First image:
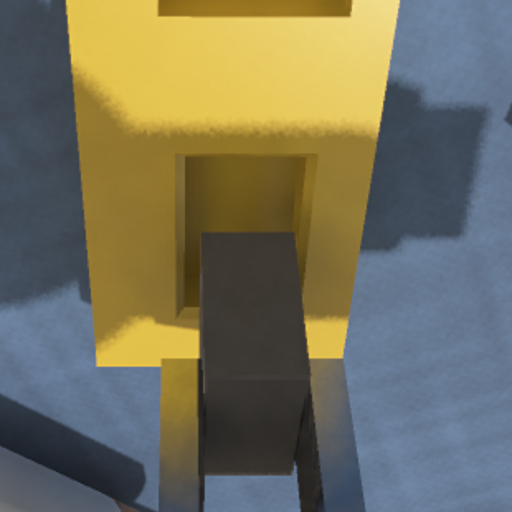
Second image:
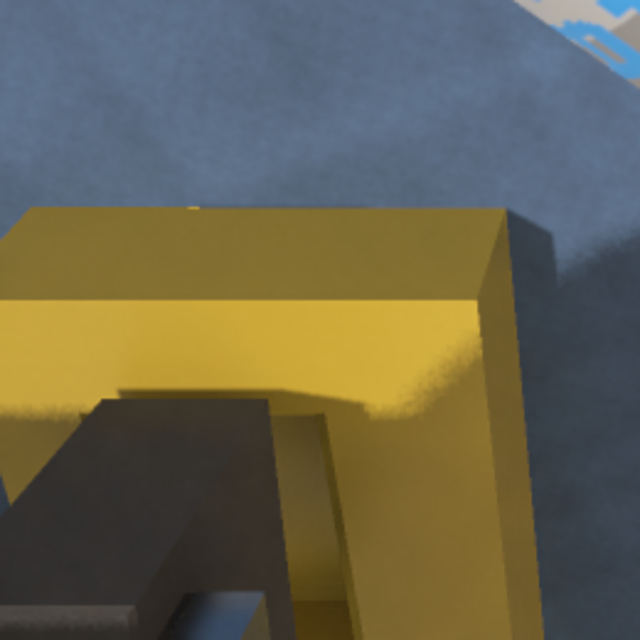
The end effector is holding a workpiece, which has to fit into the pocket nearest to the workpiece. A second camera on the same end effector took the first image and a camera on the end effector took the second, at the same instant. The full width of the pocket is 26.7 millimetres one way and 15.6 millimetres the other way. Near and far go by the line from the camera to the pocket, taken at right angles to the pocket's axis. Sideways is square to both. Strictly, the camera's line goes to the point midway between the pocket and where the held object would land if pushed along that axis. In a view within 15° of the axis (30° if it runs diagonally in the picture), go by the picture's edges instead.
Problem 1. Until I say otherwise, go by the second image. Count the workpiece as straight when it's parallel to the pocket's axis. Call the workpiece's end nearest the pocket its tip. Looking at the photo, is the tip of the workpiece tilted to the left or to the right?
To the right.
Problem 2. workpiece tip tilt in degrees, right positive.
3.9
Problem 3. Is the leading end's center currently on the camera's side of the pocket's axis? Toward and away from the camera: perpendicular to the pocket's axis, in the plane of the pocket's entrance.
yes
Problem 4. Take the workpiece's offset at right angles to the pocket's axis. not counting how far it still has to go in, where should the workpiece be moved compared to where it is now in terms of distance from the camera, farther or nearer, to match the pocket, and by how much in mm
farther, 4.9 mm
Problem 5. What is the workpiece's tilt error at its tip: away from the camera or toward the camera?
The tip is off by 7.2° away from the camera.
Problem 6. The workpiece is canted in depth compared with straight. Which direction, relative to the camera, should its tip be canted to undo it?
Toward the camera
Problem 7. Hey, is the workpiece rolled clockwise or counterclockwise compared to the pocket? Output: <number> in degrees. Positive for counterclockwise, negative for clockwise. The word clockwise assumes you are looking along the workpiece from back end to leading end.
0.0
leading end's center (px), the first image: (243, 286)
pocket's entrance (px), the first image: (241, 242)
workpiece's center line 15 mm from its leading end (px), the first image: (248, 379)
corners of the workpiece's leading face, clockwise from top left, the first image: (201, 229), (294, 229), (279, 336), (198, 336)
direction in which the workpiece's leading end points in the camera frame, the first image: [0.00, -0.72, 0.69]
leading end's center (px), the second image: (205, 529)
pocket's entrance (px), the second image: (234, 557)
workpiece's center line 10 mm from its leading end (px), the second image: (147, 623)
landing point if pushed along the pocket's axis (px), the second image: (218, 503)
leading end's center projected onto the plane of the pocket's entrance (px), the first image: (242, 273)
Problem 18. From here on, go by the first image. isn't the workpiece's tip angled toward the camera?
yes
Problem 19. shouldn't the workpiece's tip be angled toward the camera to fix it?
no
